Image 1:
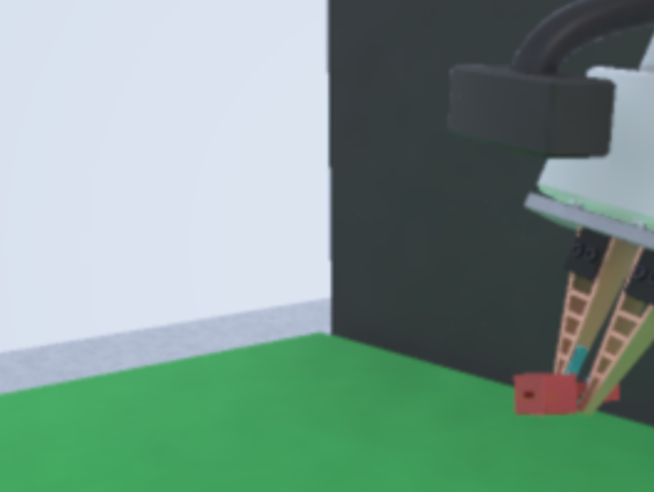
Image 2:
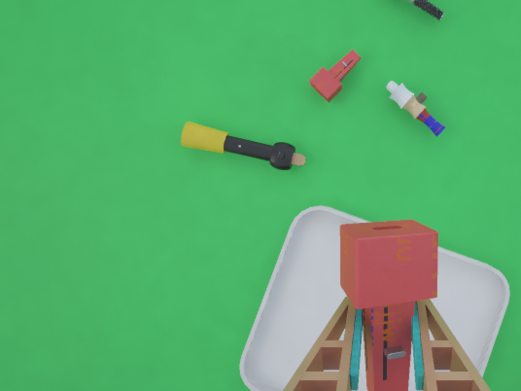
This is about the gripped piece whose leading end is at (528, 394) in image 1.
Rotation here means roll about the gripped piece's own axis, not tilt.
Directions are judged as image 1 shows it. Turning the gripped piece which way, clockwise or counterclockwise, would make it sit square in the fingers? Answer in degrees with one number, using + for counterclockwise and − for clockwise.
-20

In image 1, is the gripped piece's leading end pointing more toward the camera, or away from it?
Toward

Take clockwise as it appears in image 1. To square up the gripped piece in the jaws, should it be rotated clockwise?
Yes

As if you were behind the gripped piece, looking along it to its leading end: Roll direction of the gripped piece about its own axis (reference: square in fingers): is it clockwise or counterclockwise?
Clockwise

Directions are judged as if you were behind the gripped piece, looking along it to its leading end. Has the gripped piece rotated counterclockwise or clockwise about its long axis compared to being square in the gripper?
Clockwise
